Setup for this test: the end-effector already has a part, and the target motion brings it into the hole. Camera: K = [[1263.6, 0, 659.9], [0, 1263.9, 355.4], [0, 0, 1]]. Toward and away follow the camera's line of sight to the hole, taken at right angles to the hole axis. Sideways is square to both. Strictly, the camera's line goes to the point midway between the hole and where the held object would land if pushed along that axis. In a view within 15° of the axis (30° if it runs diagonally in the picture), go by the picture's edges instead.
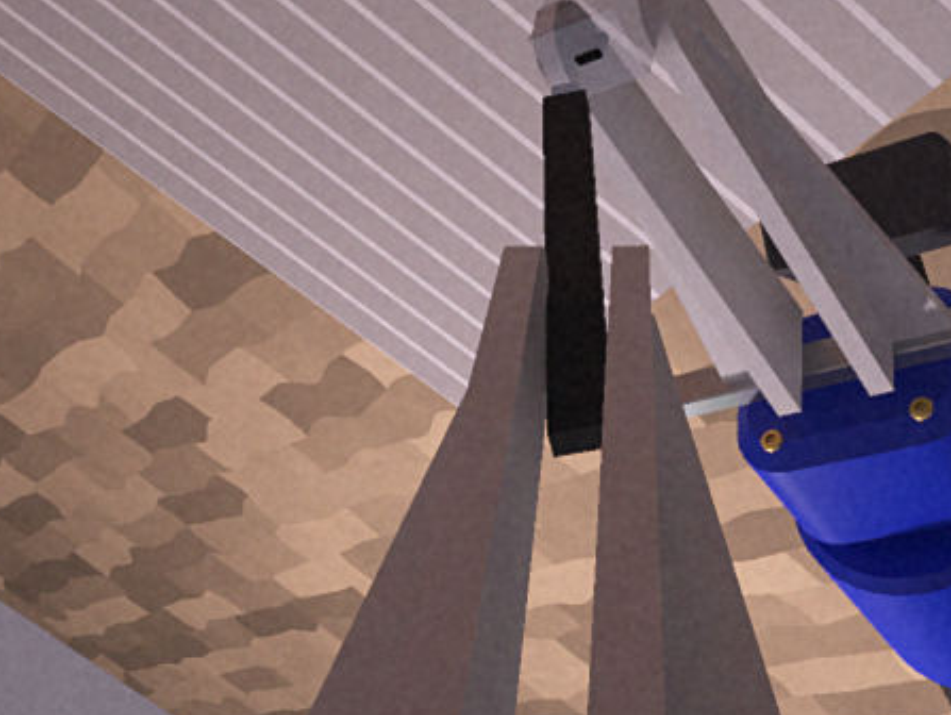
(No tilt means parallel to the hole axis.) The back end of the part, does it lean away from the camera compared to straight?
No

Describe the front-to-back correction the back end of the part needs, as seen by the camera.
Leaning away from the camera

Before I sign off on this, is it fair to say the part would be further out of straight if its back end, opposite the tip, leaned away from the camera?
No

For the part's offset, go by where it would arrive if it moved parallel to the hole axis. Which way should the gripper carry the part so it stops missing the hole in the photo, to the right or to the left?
It should carry it to the right.

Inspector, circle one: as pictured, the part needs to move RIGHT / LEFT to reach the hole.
Right

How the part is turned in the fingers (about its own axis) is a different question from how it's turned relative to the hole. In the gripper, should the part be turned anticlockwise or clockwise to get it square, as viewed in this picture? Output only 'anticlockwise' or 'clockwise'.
clockwise

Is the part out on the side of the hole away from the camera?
Yes

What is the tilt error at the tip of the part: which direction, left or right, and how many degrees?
Left, 10°

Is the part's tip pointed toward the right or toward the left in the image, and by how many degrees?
Toward the left, 10°

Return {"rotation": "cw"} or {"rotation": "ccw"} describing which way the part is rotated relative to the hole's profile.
{"rotation": "cw"}

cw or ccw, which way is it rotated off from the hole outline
cw
